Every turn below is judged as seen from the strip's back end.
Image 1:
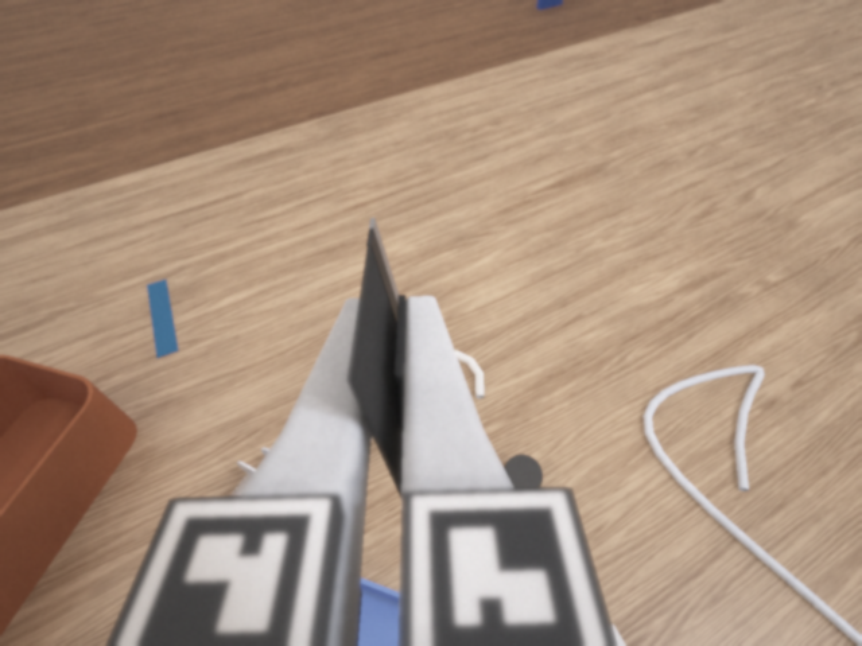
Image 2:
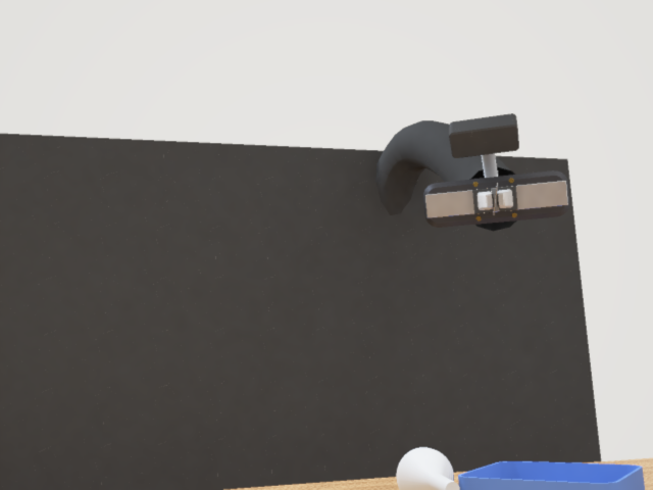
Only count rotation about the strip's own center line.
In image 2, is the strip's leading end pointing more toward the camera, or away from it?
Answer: toward
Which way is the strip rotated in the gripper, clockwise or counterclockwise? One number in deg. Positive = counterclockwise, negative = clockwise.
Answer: 12
